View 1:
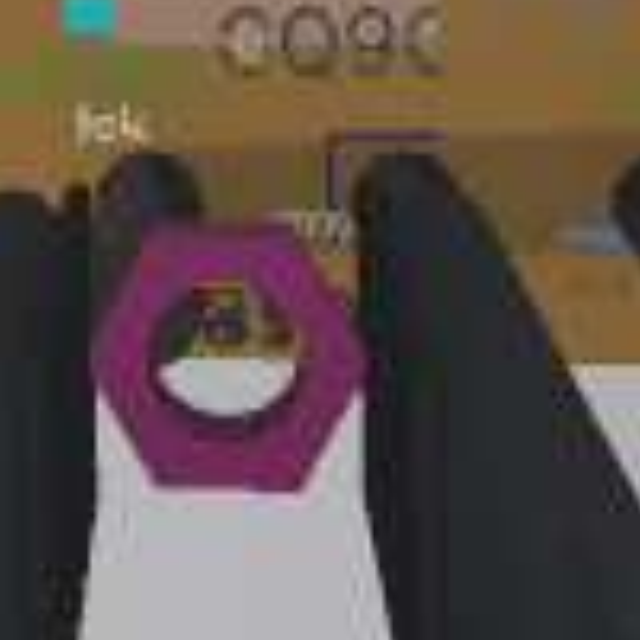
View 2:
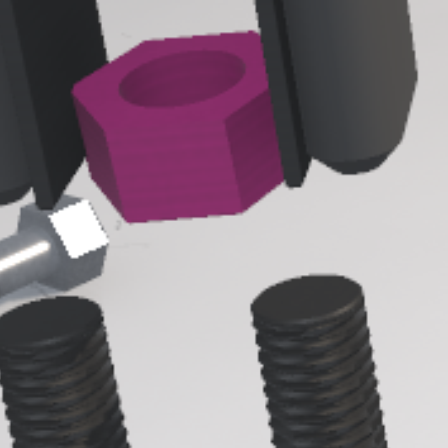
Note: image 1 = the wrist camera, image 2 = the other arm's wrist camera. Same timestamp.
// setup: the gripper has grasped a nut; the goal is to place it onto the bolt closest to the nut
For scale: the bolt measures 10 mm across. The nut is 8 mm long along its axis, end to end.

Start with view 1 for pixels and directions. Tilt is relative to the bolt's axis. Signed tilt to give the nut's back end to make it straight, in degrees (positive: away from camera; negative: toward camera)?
+8°
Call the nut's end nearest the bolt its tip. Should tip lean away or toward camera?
toward
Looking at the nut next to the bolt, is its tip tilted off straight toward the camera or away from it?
Its tip is tilted off away from the camera.
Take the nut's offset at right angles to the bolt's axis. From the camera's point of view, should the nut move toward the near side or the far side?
Toward the far side.
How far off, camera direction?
2.6 mm too close to the camera.
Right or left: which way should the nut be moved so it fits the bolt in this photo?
left
